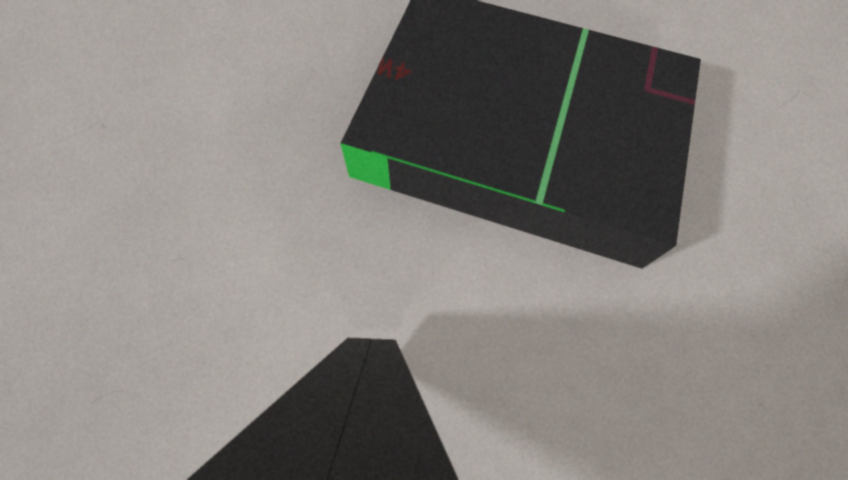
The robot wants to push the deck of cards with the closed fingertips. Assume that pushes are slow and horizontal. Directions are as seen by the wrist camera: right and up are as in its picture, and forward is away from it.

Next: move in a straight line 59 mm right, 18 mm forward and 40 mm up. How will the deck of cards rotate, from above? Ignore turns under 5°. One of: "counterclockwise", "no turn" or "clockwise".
counterclockwise

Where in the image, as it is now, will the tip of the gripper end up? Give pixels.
[601, 187]

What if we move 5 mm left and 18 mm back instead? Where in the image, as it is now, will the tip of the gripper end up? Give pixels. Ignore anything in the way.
[332, 382]

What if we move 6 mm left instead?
[344, 357]

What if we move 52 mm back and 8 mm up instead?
[316, 407]
